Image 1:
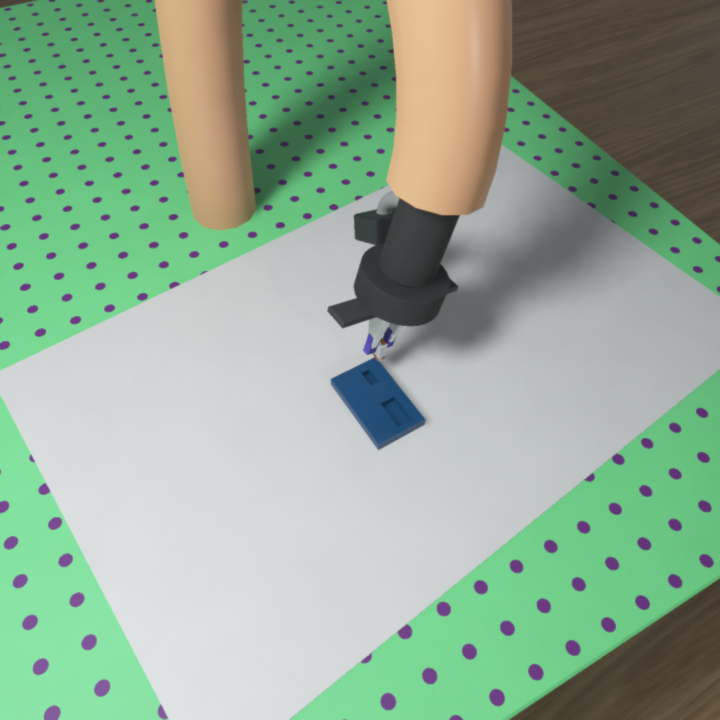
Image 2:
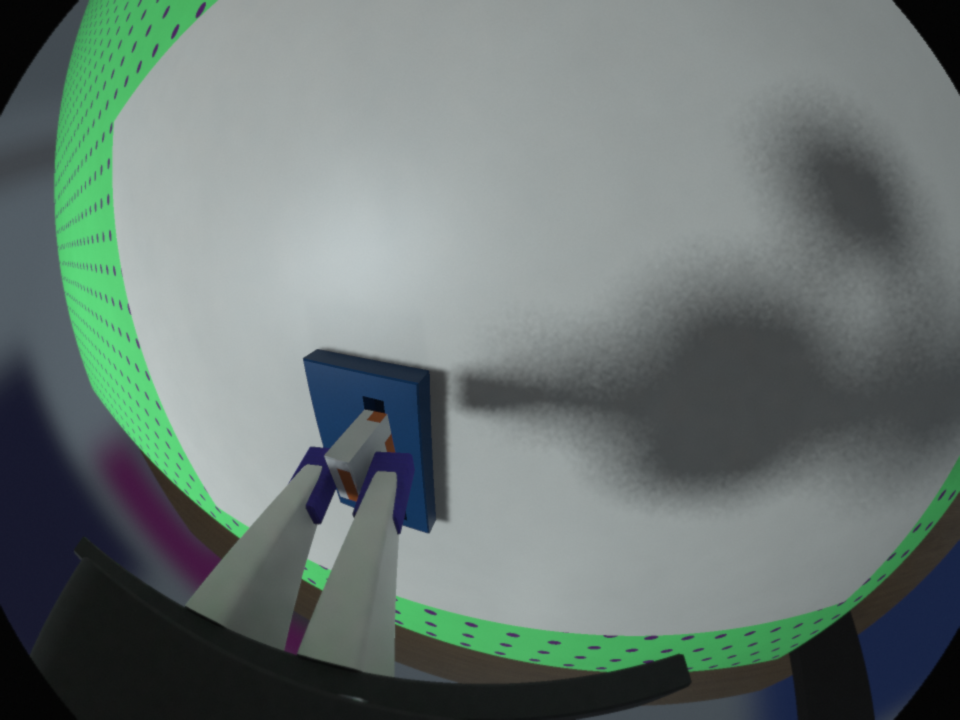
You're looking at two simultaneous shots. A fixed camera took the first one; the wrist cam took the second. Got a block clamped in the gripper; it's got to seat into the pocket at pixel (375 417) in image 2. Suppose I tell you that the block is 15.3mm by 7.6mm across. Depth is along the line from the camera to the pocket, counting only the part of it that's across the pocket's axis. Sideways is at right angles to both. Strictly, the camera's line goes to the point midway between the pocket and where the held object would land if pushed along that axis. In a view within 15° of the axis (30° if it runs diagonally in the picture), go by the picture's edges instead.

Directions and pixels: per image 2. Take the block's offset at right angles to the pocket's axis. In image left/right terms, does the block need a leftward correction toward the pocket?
Yes

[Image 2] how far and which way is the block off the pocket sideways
4 mm right

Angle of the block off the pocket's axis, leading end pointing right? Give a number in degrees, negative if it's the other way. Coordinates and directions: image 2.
-2

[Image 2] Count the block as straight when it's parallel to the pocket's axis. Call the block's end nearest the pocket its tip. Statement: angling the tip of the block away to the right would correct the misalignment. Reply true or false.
true

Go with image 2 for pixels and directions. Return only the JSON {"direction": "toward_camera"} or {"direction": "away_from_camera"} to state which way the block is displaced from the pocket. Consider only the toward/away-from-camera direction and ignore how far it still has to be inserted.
{"direction": "toward_camera"}

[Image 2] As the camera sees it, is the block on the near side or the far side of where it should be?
the near side

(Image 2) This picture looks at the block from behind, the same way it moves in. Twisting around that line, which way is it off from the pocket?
Counterclockwise.

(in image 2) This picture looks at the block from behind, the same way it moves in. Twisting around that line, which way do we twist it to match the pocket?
Clockwise.

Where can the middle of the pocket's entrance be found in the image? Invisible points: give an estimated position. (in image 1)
[370, 377]

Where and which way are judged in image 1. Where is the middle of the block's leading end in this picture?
[377, 354]

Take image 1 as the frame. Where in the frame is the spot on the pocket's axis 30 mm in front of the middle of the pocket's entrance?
[371, 357]

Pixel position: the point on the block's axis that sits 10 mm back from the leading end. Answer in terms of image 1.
[377, 347]

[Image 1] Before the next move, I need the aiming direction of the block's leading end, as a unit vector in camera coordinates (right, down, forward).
[-0.06, 0.58, 0.81]

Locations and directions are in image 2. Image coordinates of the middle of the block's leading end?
[380, 432]

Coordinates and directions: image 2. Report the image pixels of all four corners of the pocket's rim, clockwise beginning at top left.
[362, 395], [383, 400], [388, 438], [368, 432]

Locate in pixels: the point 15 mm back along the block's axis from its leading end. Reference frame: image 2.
[355, 465]

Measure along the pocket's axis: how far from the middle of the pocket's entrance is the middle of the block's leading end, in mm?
16 mm

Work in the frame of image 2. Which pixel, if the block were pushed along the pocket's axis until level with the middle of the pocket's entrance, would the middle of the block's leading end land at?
[404, 404]

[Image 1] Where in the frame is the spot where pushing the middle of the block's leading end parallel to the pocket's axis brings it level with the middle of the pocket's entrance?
[376, 364]
